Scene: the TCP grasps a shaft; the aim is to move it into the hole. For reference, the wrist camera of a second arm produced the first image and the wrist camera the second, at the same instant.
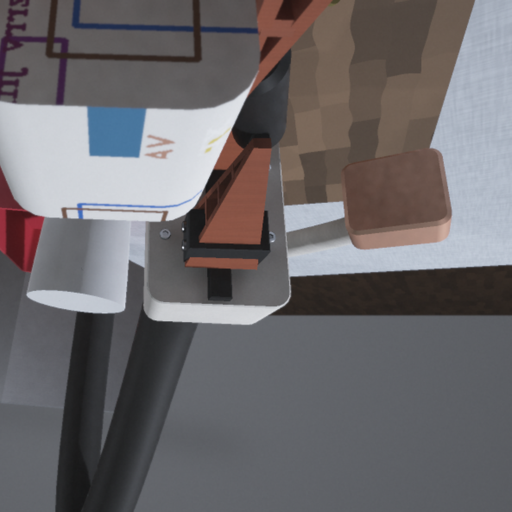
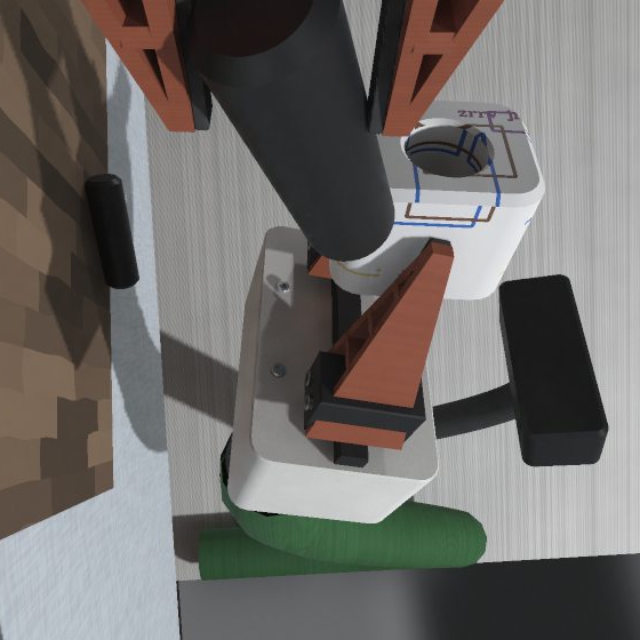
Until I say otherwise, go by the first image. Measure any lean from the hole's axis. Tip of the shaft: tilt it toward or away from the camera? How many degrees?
Away, 23°
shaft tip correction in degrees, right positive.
16
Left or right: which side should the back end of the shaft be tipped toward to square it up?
Left
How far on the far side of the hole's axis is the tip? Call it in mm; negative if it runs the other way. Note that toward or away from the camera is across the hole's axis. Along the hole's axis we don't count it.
29.5
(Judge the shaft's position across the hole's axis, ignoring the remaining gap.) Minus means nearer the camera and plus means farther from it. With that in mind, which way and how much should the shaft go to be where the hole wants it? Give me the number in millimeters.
-29.5 mm
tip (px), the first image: (250, 56)
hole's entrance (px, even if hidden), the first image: (114, 128)
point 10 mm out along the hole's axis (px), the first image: (113, 155)
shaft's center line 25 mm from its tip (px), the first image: (254, 96)
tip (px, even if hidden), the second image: (350, 222)
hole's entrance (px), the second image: (447, 146)
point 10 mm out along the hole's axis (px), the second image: (459, 106)
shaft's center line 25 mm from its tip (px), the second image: (320, 153)
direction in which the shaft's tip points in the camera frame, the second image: [0.28, 0.22, 0.93]
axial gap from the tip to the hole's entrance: 4.1 mm
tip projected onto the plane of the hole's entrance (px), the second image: (347, 237)
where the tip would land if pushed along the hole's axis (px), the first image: (256, 42)
